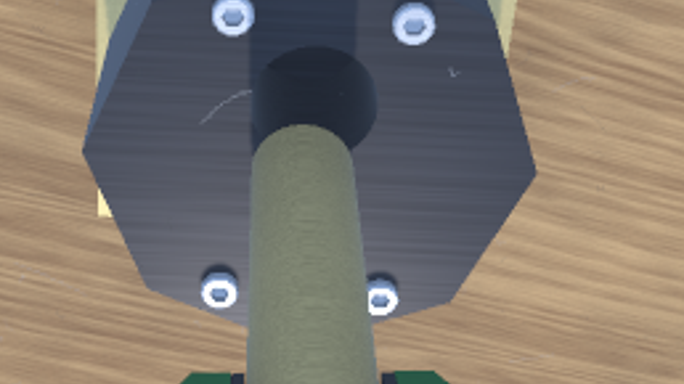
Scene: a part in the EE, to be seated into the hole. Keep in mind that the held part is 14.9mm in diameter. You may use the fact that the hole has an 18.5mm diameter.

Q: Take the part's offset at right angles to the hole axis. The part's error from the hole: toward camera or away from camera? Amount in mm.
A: Away from camera, 9.2 mm.

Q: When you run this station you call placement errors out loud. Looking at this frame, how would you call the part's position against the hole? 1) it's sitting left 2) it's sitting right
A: 1

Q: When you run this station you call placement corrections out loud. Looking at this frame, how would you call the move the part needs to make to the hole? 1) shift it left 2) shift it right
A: 2
